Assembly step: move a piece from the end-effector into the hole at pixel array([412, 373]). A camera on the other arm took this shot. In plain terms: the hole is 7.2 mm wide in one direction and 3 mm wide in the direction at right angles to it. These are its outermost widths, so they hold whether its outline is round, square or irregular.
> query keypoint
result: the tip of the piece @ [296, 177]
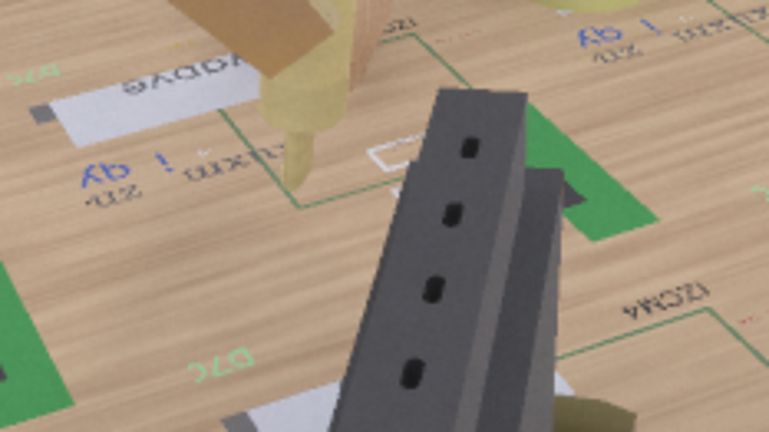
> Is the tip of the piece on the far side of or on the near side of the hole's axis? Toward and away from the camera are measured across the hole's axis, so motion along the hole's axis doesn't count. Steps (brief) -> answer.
Tip at [296, 177], hole at [412, 373]
Gap along the axis ≈ 28.6 mm
Pushed straight in, it lands at [308, 339]
Its miss has a component of 39.5 px to the far side
Scale that way ≈ 4.27 px/mm
Offset = 39.5 / 4.27 = 9.3 mm
So: Far side
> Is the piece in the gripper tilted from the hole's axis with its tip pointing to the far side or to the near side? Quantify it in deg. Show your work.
If it were straight, the piece would be seen about 57° from end-on
It's seen about 55° from end-on
Its tail end leans 57 - 55 = 2° to the near side, so its tip points to the far side
So: 2° to the far side
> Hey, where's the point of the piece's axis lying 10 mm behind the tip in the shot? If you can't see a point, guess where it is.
[301, 116]
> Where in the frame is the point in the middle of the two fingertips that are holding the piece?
[319, 16]
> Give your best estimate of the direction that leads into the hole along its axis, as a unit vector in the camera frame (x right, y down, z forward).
[0.07, 0.77, 0.63]
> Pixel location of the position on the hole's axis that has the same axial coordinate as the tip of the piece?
[408, 209]
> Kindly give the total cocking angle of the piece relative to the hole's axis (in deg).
8
